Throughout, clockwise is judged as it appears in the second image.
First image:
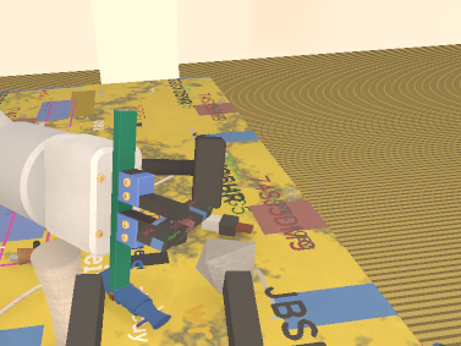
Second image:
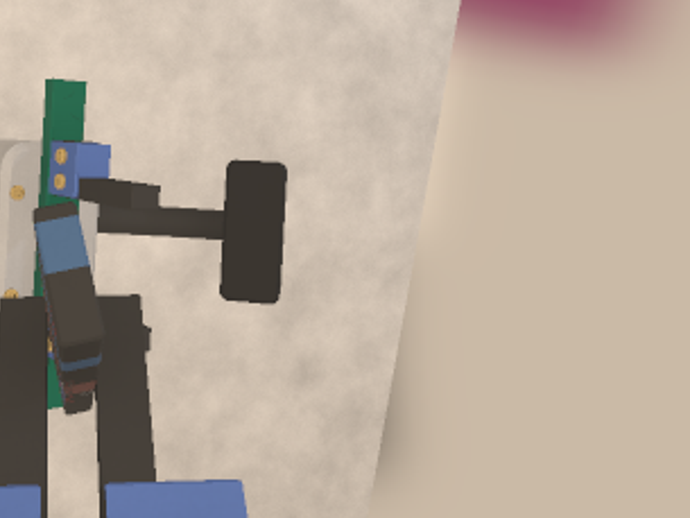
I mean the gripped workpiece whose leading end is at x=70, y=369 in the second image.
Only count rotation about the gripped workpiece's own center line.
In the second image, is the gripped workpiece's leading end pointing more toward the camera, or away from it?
away

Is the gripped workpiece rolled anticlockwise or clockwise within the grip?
anticlockwise
